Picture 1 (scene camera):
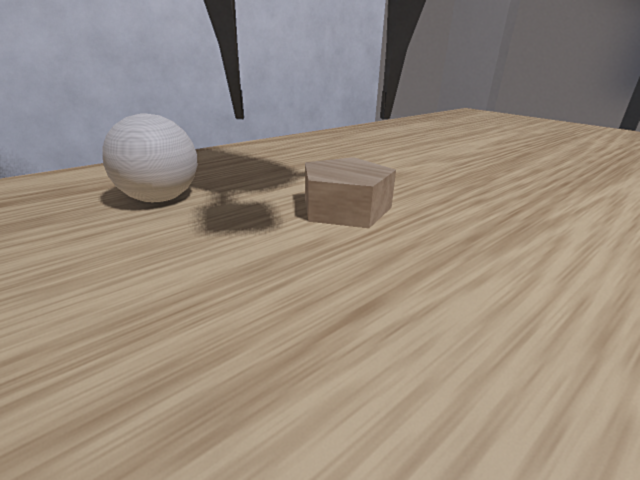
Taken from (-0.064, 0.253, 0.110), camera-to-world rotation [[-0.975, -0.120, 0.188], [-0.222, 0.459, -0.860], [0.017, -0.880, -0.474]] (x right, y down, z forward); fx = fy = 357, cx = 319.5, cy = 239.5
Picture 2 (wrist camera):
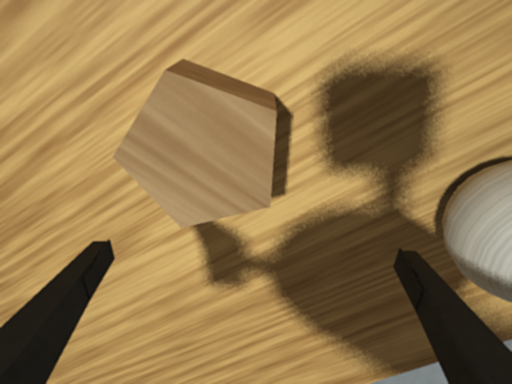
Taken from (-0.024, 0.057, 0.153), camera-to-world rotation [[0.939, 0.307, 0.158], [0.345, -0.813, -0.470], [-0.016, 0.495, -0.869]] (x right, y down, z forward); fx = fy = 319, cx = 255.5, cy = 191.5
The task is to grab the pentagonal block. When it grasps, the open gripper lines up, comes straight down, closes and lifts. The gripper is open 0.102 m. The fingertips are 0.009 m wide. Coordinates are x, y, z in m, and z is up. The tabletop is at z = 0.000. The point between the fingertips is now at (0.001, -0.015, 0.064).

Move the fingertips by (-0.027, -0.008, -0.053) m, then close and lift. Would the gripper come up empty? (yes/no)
no

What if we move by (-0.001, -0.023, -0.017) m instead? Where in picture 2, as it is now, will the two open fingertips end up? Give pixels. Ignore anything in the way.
(118, 260) and (350, 267)
